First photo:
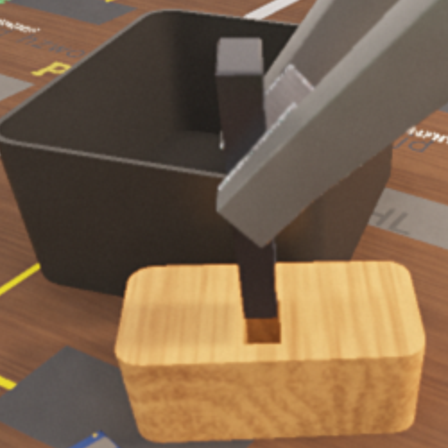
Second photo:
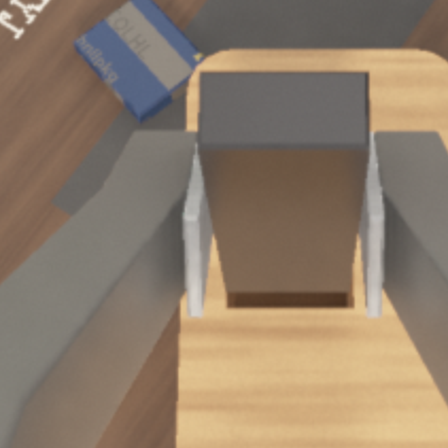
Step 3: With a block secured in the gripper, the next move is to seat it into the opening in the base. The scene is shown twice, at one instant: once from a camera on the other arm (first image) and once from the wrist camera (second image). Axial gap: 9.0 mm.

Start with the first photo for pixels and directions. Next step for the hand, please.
It's lined up and straight, so guide it straight in.
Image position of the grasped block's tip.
(260, 299)
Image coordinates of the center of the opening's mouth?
(262, 321)
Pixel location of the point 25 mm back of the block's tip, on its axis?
(254, 225)
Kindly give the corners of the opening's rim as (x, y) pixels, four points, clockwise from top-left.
(243, 300), (279, 299), (281, 343), (242, 344)
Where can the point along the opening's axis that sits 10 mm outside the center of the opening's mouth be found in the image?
(259, 295)
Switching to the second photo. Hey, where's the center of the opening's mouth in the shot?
(290, 276)
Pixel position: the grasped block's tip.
(287, 263)
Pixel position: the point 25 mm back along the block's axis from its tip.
(286, 218)
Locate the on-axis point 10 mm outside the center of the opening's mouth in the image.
(289, 260)
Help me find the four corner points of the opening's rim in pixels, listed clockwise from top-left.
(227, 244), (353, 244), (354, 308), (225, 308)
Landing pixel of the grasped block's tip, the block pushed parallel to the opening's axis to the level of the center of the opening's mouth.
(288, 276)
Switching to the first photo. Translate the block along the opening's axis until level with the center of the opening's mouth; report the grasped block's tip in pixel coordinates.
(262, 322)
